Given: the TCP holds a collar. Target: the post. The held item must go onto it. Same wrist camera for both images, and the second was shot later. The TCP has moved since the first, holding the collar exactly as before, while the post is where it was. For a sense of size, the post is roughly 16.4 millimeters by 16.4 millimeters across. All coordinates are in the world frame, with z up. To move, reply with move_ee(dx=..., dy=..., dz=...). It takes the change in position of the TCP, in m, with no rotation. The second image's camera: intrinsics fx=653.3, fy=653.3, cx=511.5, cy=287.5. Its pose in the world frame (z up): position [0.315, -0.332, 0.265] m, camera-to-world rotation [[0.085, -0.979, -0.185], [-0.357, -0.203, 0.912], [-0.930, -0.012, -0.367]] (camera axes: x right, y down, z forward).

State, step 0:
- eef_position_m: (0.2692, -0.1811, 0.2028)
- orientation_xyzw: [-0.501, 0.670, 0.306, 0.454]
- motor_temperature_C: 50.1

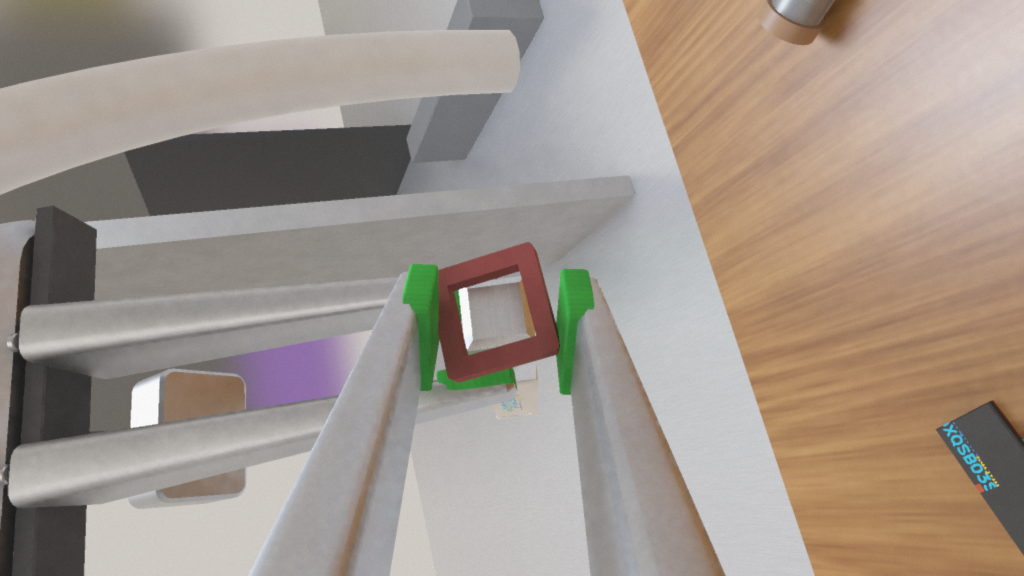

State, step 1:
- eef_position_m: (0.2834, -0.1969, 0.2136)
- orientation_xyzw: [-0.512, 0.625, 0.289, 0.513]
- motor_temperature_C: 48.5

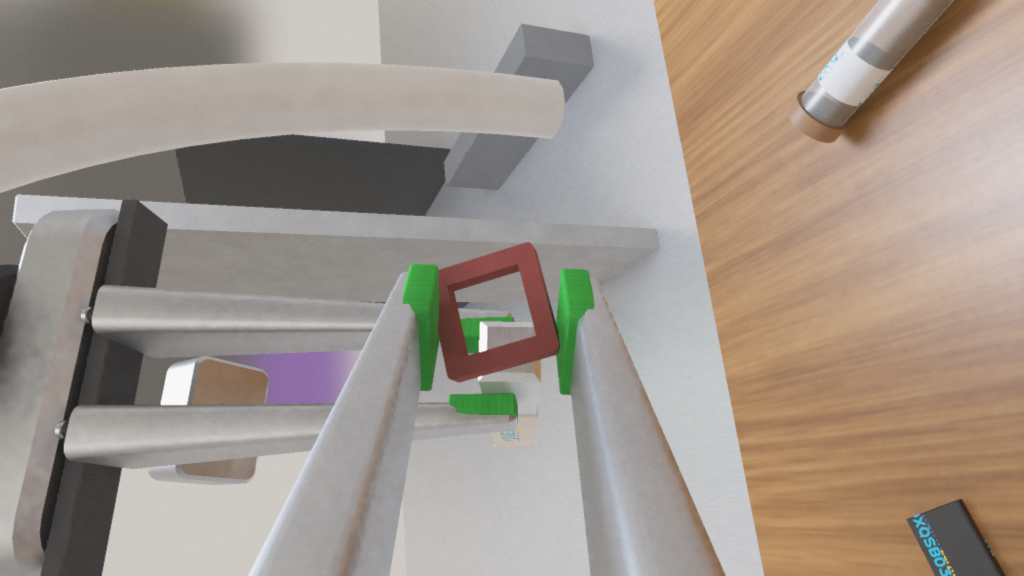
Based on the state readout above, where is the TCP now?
(0.2834, -0.1969, 0.2136)

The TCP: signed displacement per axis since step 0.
(0.0142, -0.0158, 0.0108)
